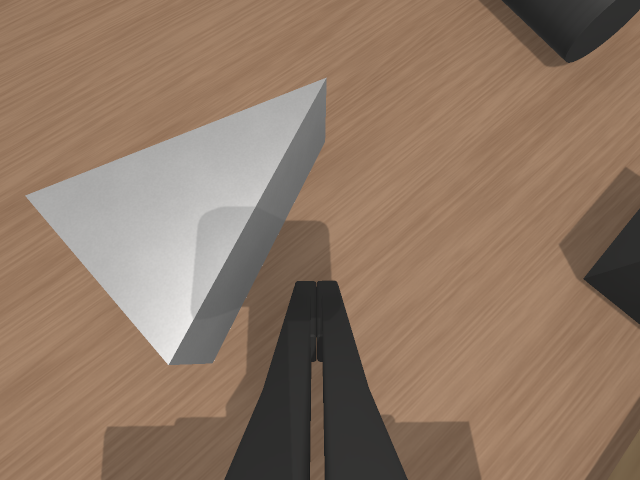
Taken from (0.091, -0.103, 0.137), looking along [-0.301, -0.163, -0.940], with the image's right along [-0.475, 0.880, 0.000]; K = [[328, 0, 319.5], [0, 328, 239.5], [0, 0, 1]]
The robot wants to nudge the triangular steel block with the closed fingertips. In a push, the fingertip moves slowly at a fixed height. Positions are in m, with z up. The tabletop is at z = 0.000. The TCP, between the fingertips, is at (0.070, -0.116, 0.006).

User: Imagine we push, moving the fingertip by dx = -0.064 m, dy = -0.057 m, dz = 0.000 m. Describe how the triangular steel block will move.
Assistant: It slides, and turns counterclockwise by about 20° (seen from above).

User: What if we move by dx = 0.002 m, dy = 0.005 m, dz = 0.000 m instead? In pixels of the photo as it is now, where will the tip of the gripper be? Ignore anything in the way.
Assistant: (324, 303)

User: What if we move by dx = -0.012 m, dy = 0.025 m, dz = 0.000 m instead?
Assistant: (386, 295)
